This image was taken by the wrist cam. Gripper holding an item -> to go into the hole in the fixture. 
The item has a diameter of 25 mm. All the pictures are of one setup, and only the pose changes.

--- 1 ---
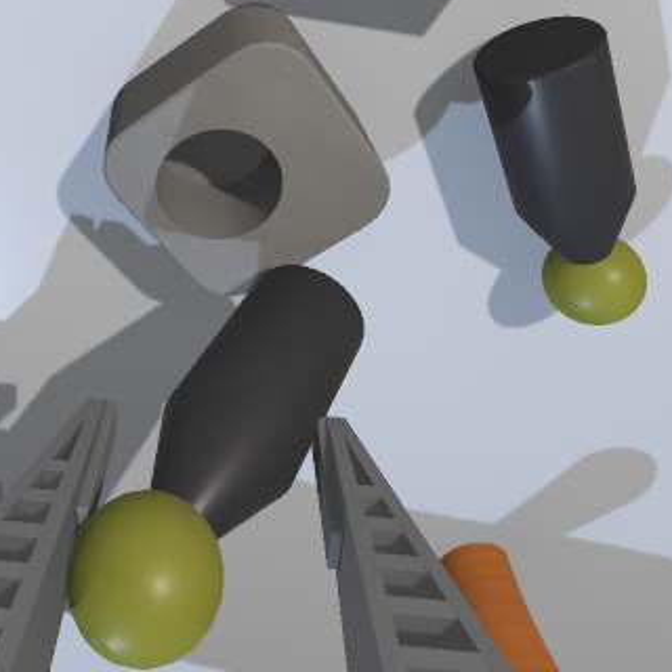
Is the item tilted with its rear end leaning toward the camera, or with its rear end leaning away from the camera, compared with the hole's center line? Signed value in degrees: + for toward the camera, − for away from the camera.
7
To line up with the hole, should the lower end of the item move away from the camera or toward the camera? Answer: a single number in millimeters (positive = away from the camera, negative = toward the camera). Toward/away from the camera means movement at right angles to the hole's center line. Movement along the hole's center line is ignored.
-31
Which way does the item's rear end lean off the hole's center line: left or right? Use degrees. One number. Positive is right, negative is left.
-29
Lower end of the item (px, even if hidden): (306, 314)
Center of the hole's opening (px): (219, 186)
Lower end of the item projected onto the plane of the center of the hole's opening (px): (301, 293)

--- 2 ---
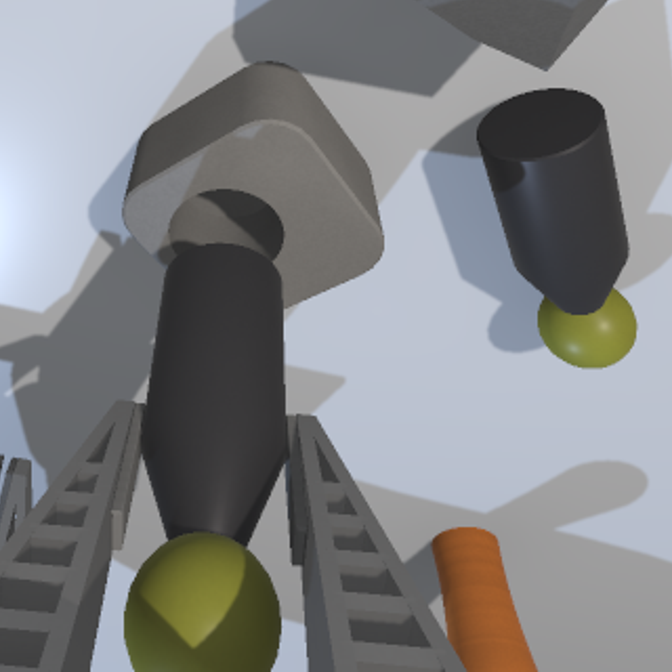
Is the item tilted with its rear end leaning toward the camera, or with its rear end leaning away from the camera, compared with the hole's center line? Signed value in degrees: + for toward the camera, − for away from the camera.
-3
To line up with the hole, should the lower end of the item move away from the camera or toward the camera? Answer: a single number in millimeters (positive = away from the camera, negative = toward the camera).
-4
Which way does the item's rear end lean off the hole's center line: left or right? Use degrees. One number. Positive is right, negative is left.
0
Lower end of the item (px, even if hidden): (223, 284)
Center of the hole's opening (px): (225, 235)
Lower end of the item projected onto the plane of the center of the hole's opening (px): (225, 248)

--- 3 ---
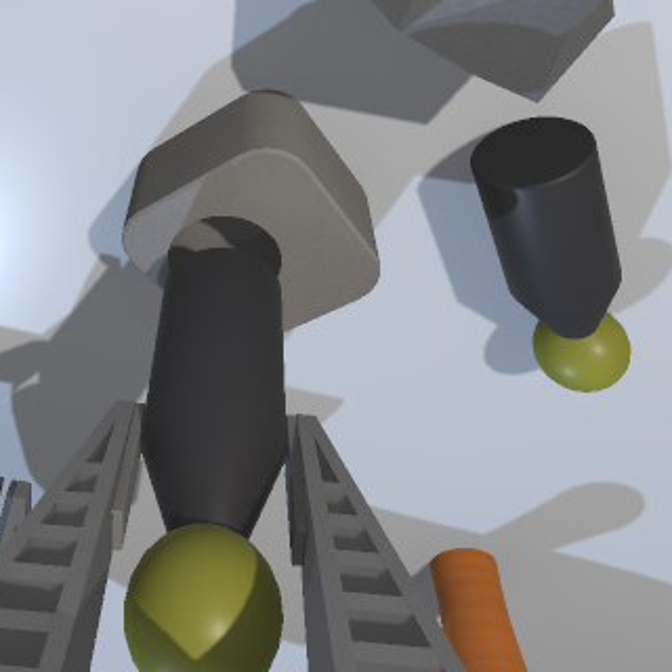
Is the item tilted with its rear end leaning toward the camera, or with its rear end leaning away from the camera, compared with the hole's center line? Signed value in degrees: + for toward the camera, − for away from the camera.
0
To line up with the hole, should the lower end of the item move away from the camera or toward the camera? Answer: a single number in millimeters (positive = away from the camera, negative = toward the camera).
0
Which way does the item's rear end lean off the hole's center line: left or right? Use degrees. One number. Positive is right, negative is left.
0
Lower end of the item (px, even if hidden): (222, 290)
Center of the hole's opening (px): (224, 260)
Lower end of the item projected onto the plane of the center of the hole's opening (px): (224, 260)

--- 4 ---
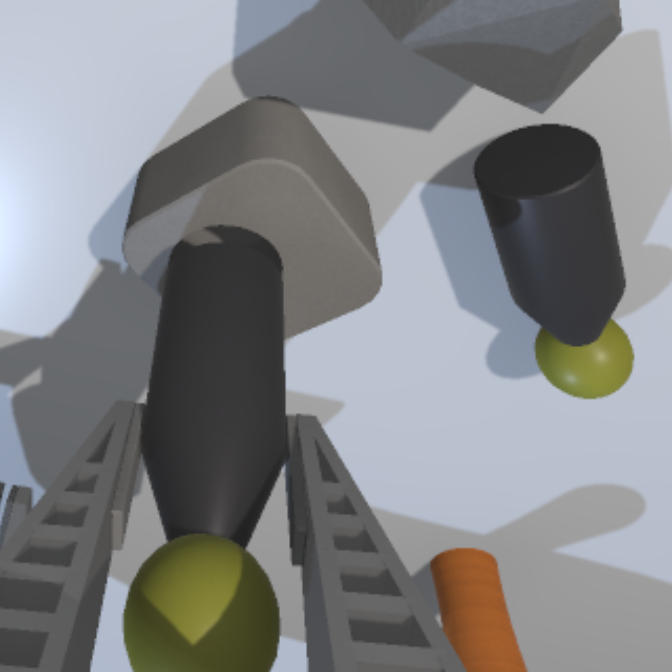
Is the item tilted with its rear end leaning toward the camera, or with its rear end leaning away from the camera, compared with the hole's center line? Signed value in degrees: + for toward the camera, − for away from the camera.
-4
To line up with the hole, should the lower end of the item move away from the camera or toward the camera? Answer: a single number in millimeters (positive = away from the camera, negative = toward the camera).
3
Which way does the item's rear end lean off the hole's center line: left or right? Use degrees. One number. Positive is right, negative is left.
0
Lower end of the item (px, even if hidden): (223, 283)
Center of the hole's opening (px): (225, 269)
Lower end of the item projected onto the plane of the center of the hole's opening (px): (225, 258)

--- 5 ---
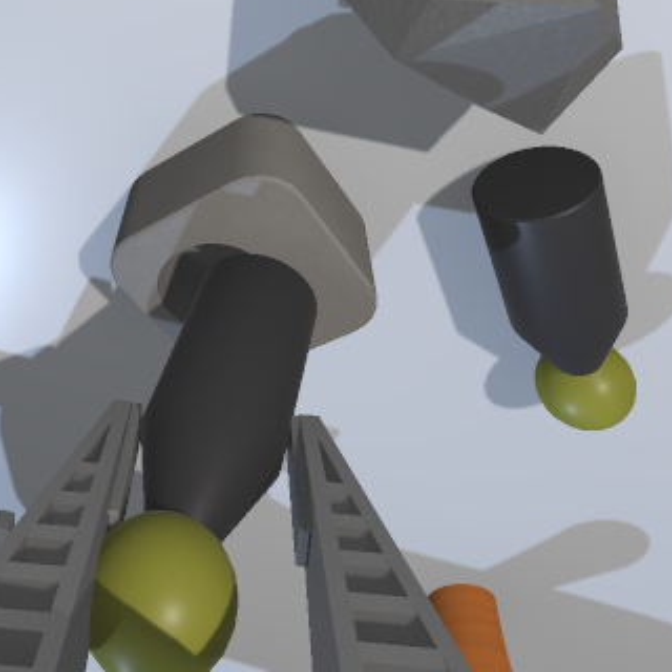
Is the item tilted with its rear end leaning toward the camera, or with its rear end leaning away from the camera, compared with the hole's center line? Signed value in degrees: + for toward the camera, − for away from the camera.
1
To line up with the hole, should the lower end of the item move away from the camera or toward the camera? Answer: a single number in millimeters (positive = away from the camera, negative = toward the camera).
0
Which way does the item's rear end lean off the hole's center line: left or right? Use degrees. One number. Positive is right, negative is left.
-12
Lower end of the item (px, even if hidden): (258, 299)
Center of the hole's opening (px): (215, 289)
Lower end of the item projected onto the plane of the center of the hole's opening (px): (259, 291)
